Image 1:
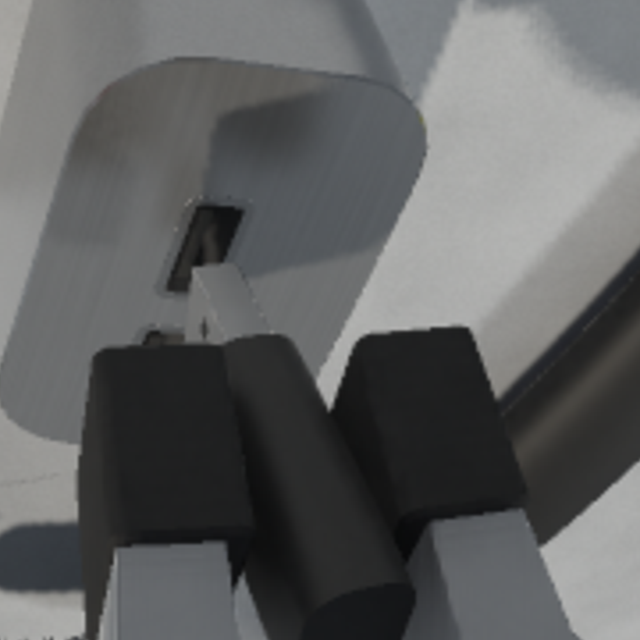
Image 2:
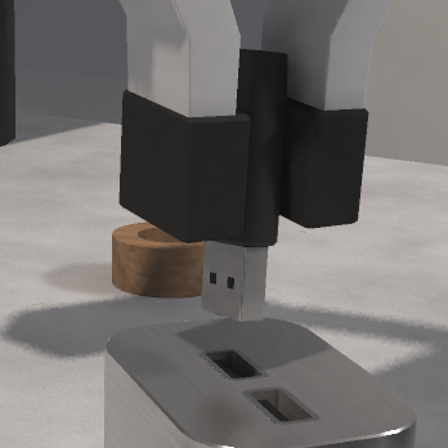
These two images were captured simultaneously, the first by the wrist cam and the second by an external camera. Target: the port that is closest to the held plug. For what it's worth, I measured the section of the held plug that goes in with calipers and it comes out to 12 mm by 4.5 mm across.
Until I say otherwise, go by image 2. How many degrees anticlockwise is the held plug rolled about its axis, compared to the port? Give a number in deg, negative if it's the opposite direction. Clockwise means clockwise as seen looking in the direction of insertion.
10.1
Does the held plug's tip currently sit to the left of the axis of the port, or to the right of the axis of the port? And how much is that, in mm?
0.5 mm left
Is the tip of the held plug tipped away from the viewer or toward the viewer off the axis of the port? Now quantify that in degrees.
8.9 degrees toward
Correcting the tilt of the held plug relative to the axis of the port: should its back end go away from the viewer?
no
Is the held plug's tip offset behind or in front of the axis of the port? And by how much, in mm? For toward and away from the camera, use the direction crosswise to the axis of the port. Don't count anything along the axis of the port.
0.6 mm in front
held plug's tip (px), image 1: (208, 310)
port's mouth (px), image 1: (203, 250)
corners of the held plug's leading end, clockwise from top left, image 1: (192, 265), (237, 260), (223, 353), (180, 358)
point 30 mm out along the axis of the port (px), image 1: (253, 480)
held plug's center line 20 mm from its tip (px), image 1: (268, 450)
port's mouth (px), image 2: (233, 364)
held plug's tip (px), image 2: (231, 315)
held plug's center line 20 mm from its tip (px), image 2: (239, 190)
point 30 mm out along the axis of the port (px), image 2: (239, 183)
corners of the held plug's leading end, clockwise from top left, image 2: (200, 310), (223, 309), (264, 321), (240, 322)
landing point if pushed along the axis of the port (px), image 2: (229, 365)
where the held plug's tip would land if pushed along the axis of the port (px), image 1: (196, 252)
